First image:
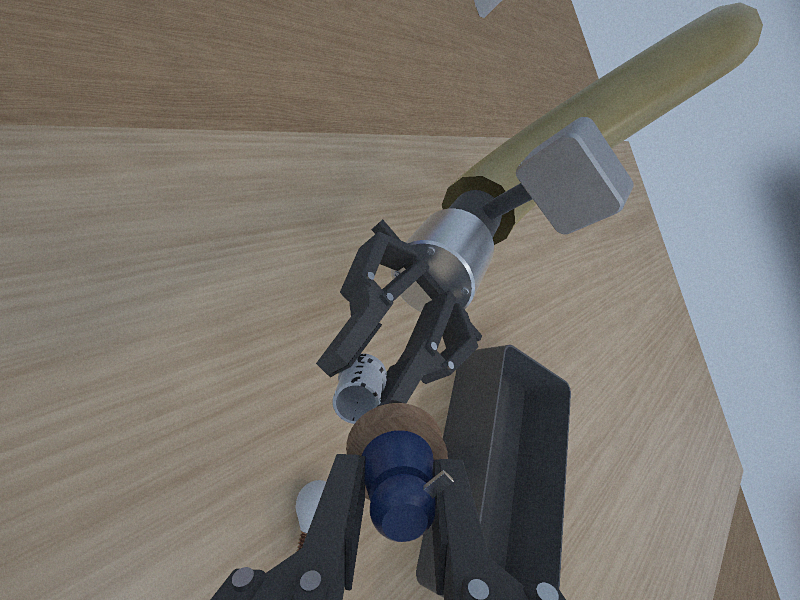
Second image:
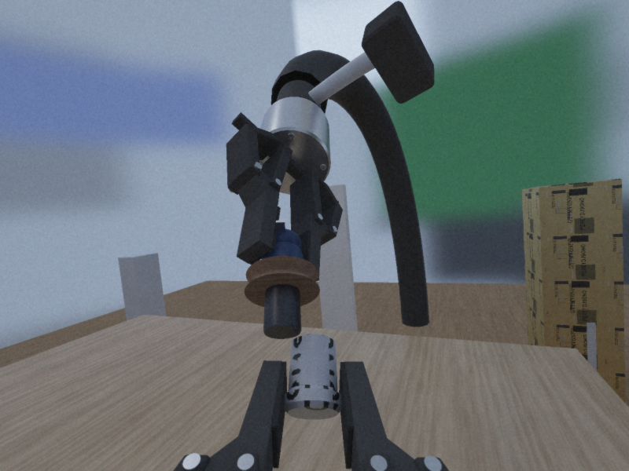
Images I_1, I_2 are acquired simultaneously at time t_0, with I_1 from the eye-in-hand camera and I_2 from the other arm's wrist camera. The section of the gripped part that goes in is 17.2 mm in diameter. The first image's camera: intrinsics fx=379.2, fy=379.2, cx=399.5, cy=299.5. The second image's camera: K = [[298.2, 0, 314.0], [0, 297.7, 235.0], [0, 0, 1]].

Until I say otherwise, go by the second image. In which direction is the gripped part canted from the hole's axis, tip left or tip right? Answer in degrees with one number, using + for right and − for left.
+4

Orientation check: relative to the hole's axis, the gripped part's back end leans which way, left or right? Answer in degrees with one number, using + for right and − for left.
-4

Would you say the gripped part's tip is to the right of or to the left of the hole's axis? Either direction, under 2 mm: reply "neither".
left

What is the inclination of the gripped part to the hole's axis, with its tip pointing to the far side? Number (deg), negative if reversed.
+5

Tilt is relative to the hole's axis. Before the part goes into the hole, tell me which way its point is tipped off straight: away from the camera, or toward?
Away

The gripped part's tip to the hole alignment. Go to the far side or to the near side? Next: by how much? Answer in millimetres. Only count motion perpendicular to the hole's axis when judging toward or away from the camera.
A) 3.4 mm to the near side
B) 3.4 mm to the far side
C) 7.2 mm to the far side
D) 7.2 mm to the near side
C

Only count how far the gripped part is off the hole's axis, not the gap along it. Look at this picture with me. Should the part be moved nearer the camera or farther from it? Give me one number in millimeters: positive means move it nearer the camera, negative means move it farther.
-7.2 mm
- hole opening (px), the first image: (356,403)
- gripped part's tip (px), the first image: (391,417)
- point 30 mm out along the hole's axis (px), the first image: (345,448)
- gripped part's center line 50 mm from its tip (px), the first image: (403,507)
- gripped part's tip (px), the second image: (282,332)
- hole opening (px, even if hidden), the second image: (313,343)
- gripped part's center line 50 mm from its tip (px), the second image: (282,244)
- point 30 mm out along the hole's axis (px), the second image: (314,289)
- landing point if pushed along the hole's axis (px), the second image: (282,335)
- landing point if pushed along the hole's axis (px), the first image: (391,415)
